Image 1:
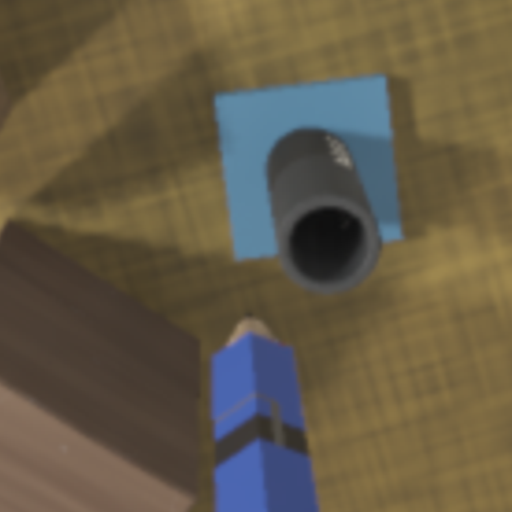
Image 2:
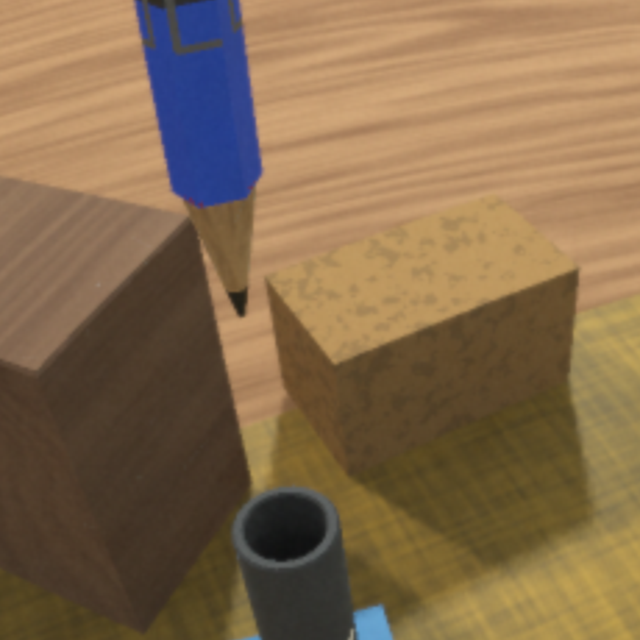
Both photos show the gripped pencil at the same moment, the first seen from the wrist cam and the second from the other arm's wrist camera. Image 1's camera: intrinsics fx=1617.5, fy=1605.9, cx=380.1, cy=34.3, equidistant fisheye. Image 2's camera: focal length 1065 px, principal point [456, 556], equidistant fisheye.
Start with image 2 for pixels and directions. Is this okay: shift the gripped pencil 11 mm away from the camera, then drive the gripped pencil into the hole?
No. That move goes the wrong way. Move the gripped pencil 11 mm toward the camera. Then slide it straight in.
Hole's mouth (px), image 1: [329, 245]
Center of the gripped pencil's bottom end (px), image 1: [249, 317]
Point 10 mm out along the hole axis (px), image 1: [335, 267]
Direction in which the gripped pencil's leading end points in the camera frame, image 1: [-0.11, -0.16, 0.98]
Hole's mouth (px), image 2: [285, 526]
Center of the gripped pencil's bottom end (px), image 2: [241, 315]
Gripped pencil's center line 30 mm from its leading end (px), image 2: [201, 90]
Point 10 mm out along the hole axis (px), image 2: [274, 474]
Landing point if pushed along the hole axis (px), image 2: [271, 462]
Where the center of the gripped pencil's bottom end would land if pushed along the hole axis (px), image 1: [244, 254]

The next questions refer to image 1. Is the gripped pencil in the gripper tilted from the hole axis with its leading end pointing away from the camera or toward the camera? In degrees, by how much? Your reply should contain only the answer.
0°
